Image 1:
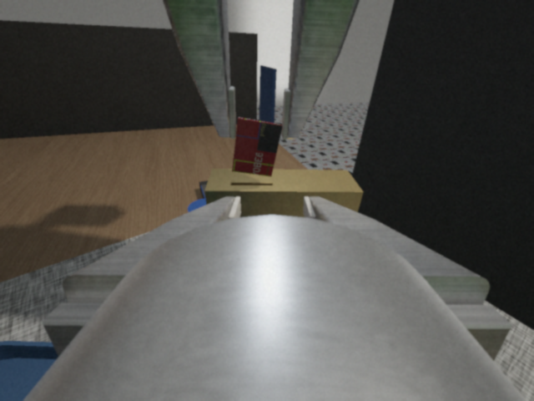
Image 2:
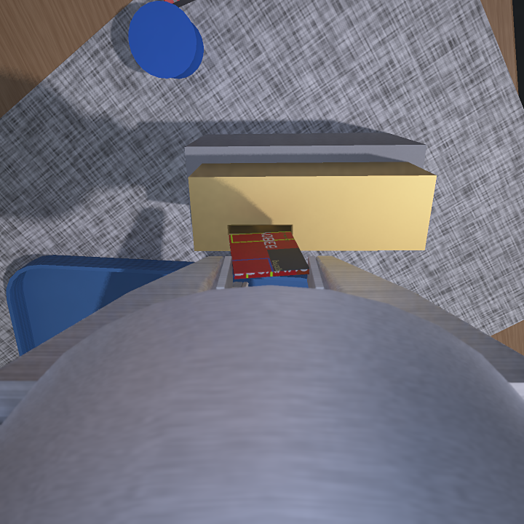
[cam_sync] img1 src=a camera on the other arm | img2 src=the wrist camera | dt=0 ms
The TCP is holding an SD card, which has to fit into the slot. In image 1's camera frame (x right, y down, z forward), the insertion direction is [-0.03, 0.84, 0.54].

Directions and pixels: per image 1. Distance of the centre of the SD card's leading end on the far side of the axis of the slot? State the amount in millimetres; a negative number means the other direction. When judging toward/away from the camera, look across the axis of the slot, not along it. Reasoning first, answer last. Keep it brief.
Image 1: leading end at (251, 173), slot at (251, 183)
Image 2: leading end at (259, 235), slot at (260, 229)
Let g be the gap along the axis, d the offset away from image 1's camera, and s the offset to the right in image 1
s ≈ 0.0 mm
In image 1 it looks 6.1 mm out along the axis: 0.88 g + 0.48 d = 6.1
In image 2 it looks 2.1 mm out along the axis: 0.31 g - 0.95 d - 0.08 s = 2.1
Solving: g = 6.9 mm, d = 0.0 mm
Answer: 0.0
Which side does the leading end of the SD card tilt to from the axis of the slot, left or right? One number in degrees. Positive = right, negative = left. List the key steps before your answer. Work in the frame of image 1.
Leading end at (251, 173)
30 mm back along its center line: (259, 125)
If it were straight, that would be at (251, 123)
The difference has a component of 8.0 px right
At about 1.86 px/mm, that's 8.0 / 1.86 = 4.3 mm
Its back end leans asin(4.3 / 30) = 8° that way, so its leading end points left
Answer: -8
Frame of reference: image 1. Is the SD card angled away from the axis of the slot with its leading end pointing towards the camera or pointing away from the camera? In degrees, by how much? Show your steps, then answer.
Leading end at (251, 173)
30 mm back along its center line: (259, 125)
If it were straight, that would be at (251, 123)
The difference has a component of 1.0 px towards the camera
At about 0.52 px/mm, that's 1.0 / 0.52 = 1.9 mm
Its back end leans asin(1.9 / 30) = 4° that way, so its leading end points away from the camera
Answer: 4° away
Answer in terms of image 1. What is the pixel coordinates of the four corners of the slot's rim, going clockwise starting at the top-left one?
(231, 182), (272, 182), (272, 185), (231, 184)
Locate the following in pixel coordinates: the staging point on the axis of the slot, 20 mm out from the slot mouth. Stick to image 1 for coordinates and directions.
(251, 153)
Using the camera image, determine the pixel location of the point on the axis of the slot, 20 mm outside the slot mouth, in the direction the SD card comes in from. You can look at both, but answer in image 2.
(259, 247)
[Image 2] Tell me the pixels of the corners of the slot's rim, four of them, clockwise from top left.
(228, 225), (291, 225), (291, 233), (229, 233)
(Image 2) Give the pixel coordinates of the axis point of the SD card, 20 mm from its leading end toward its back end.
(267, 257)
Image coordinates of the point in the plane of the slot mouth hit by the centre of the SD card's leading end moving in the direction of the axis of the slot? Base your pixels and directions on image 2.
(260, 229)
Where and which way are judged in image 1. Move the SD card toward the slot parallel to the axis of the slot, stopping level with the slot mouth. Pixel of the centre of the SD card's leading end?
(251, 183)
